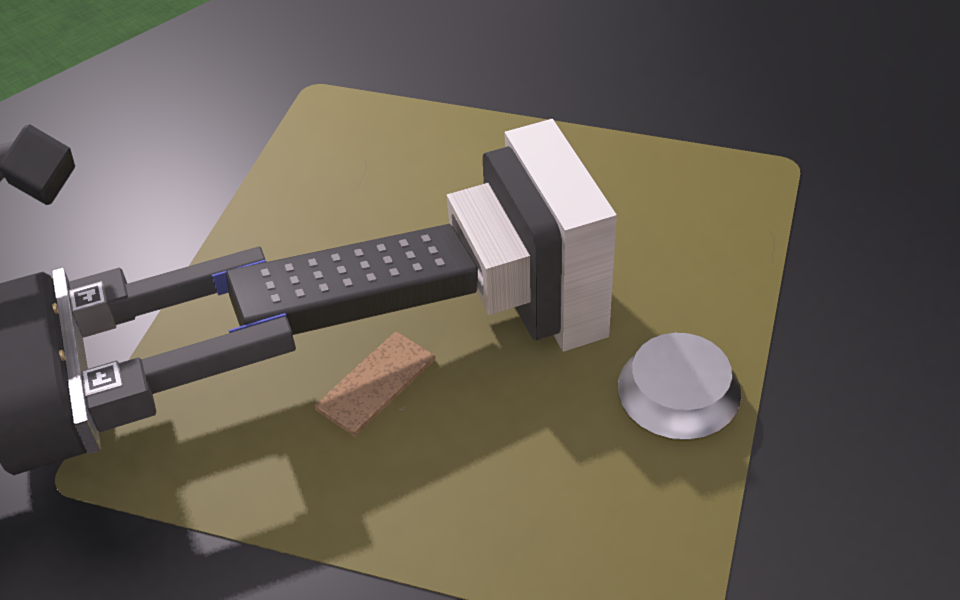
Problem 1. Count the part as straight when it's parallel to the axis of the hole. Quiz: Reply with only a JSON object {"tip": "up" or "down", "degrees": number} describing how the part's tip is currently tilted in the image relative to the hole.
{"tip": "down", "degrees": 4}
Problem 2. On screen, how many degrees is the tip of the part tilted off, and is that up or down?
4°, down
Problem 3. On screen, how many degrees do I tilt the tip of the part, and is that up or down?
4°, up
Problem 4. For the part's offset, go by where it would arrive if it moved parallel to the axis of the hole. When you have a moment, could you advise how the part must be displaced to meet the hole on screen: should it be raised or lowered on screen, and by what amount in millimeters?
Raised, 1.1 mm
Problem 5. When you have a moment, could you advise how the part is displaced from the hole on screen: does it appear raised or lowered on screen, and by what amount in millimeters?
Lowered, 1.1 mm
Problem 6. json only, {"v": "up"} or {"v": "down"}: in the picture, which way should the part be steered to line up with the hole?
{"v": "up"}
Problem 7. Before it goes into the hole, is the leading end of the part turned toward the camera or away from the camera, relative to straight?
away
